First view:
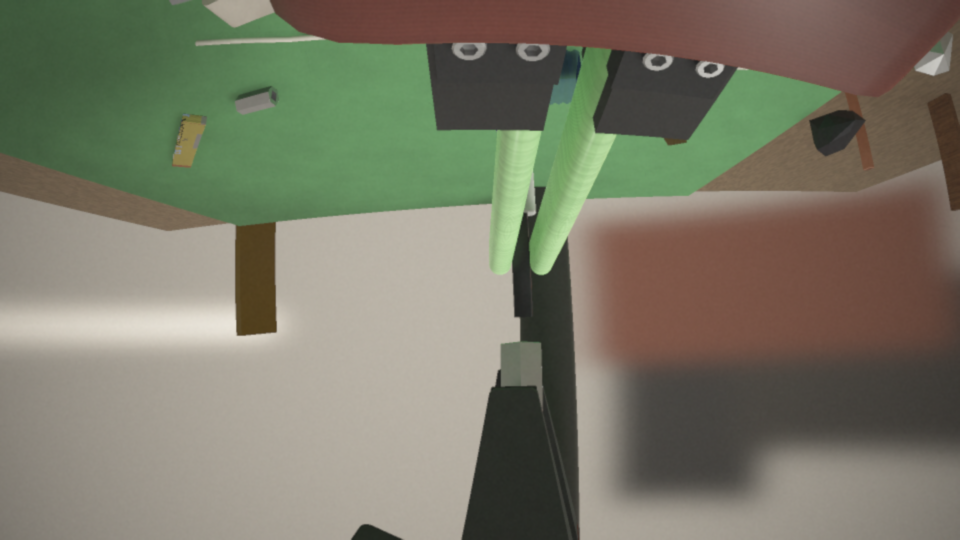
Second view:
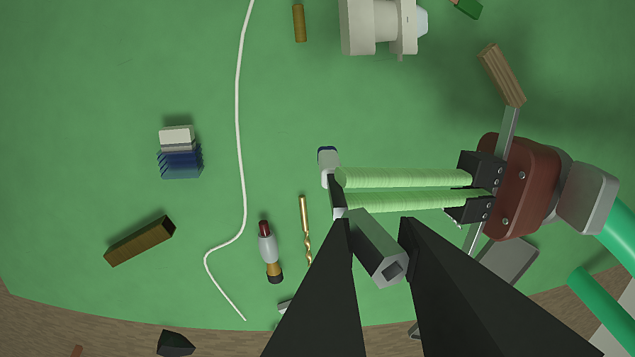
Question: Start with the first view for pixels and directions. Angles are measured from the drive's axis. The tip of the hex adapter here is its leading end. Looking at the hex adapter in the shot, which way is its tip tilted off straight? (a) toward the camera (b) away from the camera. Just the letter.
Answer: b
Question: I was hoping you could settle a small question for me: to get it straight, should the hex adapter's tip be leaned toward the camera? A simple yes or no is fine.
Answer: Yes
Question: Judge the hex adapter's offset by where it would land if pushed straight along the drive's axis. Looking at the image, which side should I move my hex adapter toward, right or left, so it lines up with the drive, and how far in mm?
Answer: Right, 1.2 mm
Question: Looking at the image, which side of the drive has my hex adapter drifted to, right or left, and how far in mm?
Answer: Left, 1.2 mm
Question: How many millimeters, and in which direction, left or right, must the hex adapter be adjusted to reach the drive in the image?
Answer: 1.2 mm, right
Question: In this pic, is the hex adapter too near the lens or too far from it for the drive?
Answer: Too near
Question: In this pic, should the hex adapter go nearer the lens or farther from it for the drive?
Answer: Farther
